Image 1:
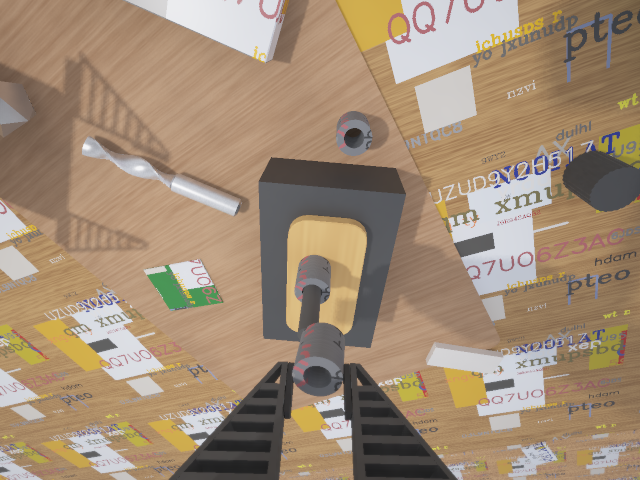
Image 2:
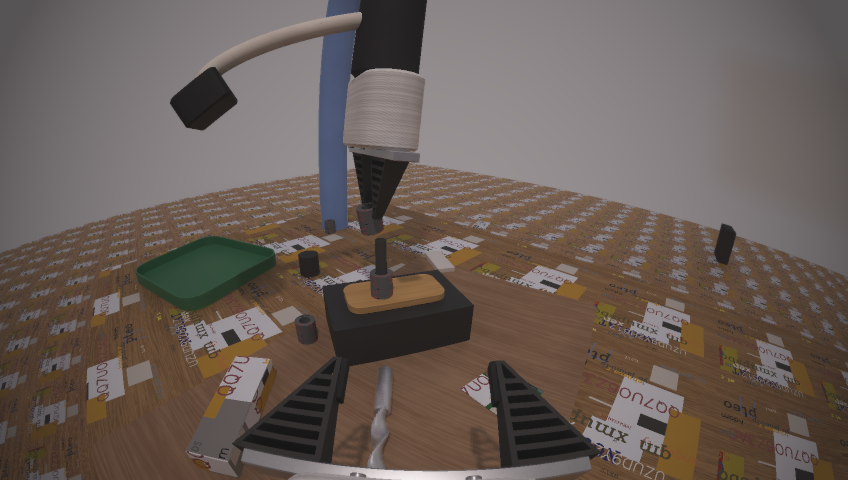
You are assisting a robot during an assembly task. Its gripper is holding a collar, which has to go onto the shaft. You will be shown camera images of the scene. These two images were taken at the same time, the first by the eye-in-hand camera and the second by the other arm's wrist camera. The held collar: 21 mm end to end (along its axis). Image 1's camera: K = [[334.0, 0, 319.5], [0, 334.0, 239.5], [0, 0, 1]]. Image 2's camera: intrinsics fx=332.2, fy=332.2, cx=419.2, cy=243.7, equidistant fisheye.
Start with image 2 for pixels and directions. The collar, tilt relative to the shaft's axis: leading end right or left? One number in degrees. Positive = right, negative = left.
9

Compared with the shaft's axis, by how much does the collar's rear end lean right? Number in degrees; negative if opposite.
-9

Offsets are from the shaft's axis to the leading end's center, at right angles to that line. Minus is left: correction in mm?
6.4 mm

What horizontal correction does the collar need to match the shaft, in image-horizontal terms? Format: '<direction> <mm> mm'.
right 6.4 mm

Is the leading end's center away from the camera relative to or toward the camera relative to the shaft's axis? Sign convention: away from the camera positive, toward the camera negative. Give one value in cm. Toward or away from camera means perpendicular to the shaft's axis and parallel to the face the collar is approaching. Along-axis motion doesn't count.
0.55

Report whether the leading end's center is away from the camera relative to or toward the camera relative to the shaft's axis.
away

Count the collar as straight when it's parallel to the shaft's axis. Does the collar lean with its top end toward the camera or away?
toward

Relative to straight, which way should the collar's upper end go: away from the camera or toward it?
Its upper end should go away from the camera.
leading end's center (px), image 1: (323, 340)
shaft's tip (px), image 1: (307, 335)
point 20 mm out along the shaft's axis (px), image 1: (303, 374)
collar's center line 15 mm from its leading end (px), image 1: (319, 365)
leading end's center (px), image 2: (372, 230)
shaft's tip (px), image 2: (380, 239)
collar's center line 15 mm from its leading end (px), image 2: (369, 213)
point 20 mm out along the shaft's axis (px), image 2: (380, 215)
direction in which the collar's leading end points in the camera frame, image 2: [0.12, 0.87, 0.48]
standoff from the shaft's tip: 0.63 cm
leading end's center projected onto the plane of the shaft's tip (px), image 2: (372, 237)
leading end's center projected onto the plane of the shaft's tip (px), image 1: (323, 329)
